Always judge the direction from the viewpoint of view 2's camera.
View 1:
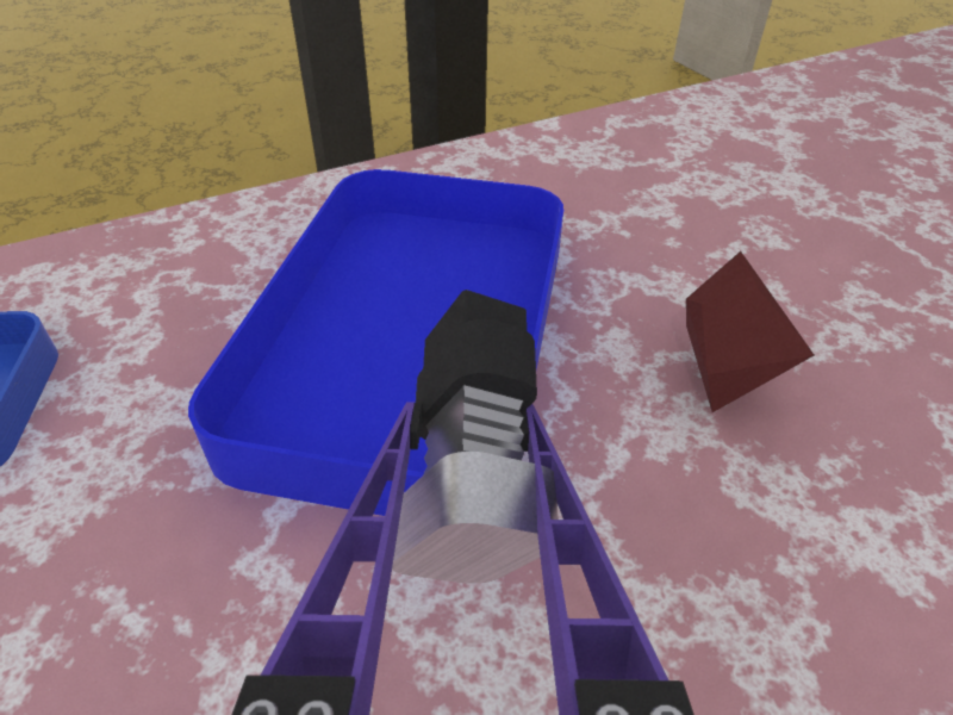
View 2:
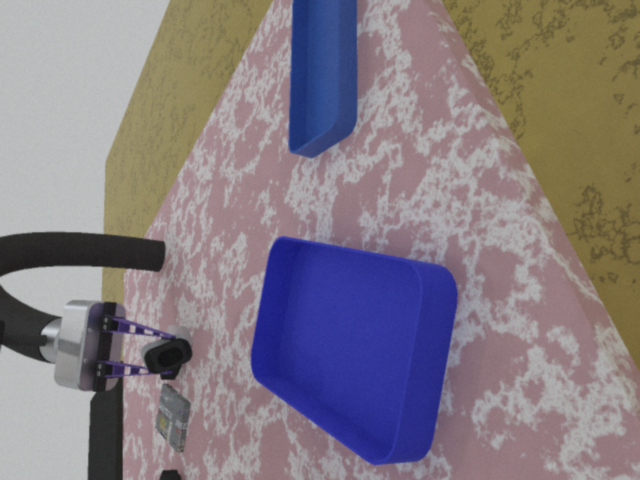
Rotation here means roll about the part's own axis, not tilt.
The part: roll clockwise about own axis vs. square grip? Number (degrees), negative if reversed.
-26
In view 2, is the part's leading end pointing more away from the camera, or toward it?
Toward
